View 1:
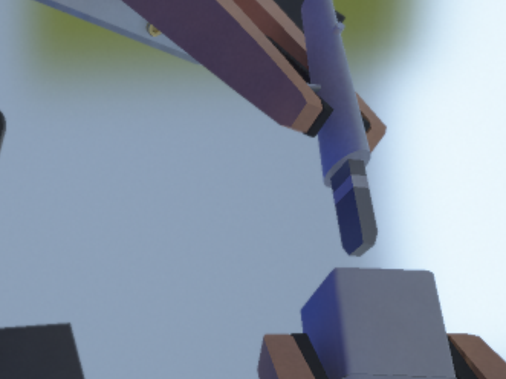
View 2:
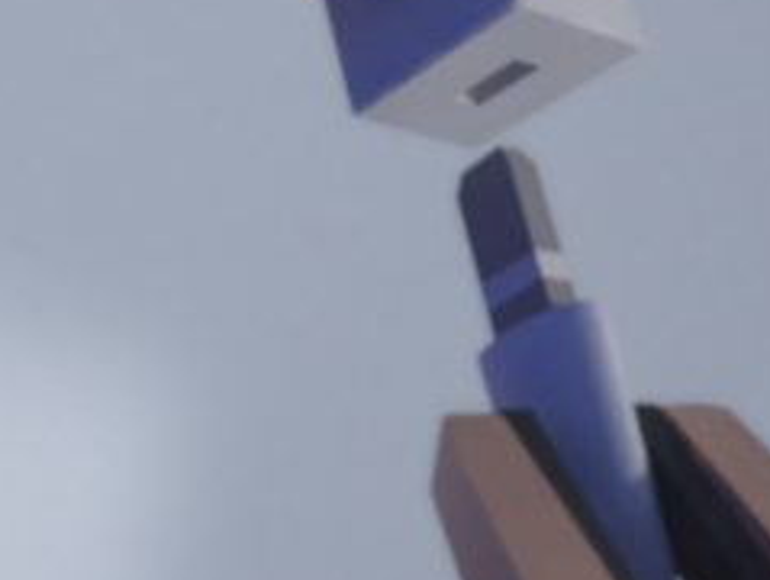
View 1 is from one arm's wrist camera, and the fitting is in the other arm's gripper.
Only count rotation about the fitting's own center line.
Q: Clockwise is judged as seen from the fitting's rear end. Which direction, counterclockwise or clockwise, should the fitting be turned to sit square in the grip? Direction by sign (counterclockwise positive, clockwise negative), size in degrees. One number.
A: 21.3
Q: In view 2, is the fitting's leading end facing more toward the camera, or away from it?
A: away
